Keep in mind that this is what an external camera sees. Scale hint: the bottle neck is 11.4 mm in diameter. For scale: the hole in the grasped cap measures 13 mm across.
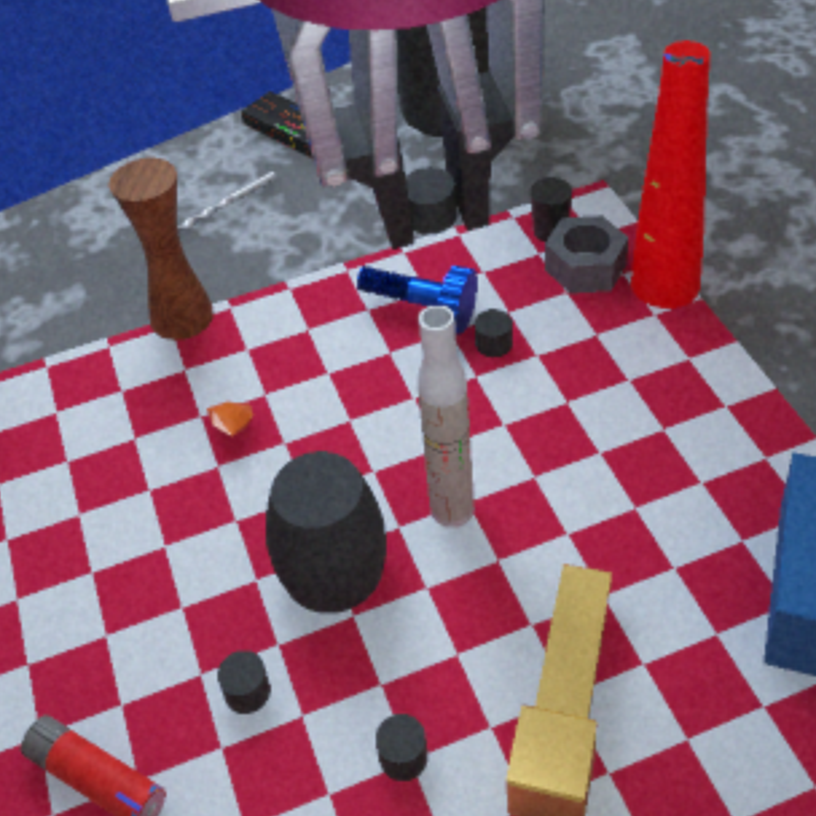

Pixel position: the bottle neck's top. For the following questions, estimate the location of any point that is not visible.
[436, 317]
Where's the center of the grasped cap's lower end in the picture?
[431, 216]
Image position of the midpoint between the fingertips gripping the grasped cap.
[431, 212]
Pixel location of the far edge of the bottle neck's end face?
[435, 304]
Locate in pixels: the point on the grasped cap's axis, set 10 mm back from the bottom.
[428, 193]
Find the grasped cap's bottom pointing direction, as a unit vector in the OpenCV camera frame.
[0.11, 0.69, 0.71]
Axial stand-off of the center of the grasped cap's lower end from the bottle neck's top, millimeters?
37 mm
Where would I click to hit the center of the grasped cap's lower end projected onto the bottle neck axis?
[429, 233]
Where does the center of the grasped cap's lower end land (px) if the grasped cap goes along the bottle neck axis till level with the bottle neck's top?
[438, 300]
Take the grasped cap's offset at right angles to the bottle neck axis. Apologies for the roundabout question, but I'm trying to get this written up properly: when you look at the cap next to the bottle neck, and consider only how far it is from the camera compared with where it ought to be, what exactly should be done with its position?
Move it closer to the camera
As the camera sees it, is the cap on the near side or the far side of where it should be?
the far side
